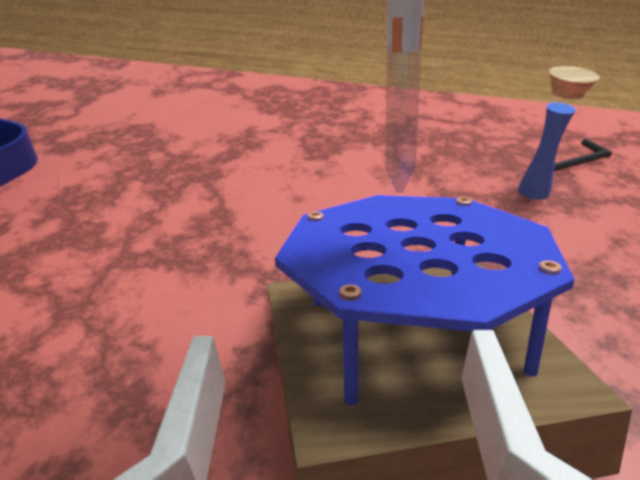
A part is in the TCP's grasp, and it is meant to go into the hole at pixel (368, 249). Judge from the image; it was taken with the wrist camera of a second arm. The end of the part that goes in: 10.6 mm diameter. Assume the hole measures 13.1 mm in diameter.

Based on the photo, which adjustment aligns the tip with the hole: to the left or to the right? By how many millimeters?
11 mm left
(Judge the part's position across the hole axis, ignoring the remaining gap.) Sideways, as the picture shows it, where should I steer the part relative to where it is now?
Further left
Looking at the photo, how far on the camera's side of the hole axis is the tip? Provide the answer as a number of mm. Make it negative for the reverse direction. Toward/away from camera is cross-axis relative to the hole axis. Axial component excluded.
-4
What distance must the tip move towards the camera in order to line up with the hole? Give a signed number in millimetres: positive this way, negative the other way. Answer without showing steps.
4
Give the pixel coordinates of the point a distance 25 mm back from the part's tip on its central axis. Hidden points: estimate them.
(401, 120)
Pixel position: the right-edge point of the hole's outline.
(386, 249)
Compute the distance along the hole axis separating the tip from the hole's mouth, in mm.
21
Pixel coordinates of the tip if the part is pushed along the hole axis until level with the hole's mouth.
(397, 244)
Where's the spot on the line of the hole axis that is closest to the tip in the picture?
(369, 195)
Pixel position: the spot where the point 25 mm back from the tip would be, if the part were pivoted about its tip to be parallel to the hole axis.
(402, 120)
